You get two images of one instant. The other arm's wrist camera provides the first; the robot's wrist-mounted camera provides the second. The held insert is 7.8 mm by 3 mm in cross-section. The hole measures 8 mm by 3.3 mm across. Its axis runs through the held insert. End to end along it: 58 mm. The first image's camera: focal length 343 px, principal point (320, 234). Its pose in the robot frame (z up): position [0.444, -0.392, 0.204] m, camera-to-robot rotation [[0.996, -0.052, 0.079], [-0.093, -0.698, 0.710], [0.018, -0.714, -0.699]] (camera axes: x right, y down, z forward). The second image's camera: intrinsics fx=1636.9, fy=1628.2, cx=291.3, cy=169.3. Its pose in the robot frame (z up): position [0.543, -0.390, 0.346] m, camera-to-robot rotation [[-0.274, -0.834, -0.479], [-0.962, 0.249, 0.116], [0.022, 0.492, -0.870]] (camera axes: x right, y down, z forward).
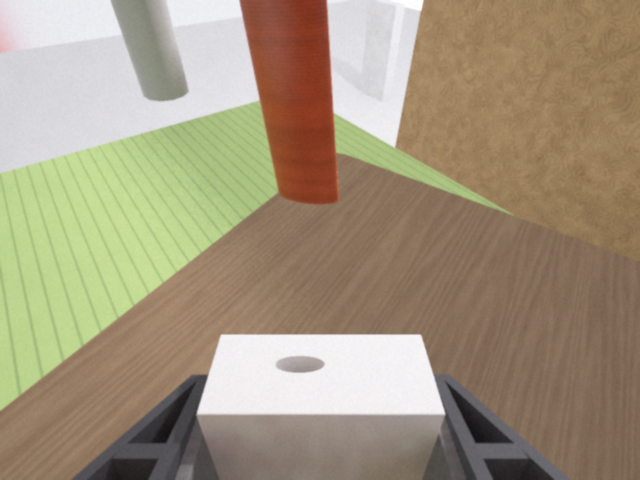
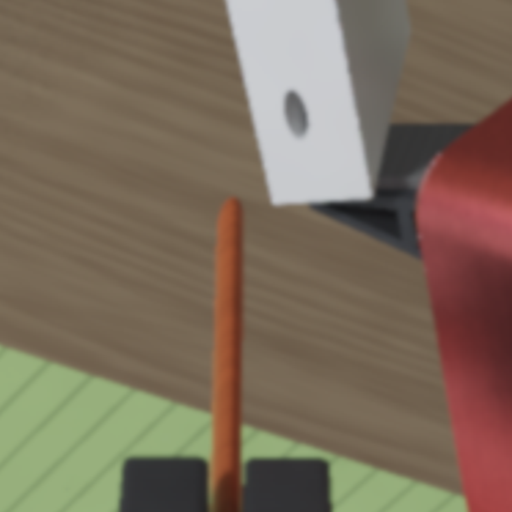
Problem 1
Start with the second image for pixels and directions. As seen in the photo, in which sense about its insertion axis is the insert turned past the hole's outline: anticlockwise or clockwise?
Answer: clockwise

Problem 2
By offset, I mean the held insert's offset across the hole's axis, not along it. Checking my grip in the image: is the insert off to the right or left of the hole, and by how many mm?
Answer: Left, 3.5 mm

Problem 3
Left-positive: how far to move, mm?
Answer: -3.5 mm

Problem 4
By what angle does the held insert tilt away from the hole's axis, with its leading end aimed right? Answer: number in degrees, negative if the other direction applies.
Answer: -11.1

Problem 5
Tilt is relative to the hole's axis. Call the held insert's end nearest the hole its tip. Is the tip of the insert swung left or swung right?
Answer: It's swung left.
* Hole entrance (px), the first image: (299, 364)
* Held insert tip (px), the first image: (307, 195)
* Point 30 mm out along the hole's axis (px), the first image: (290, 194)
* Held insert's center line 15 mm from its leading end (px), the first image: (290, 64)
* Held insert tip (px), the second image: (230, 222)
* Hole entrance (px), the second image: (296, 115)
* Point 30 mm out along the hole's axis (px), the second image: (254, 241)
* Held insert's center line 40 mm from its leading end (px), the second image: (226, 463)
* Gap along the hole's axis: 28.4 mm
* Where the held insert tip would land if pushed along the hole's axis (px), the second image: (272, 105)
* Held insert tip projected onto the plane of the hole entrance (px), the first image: (311, 348)
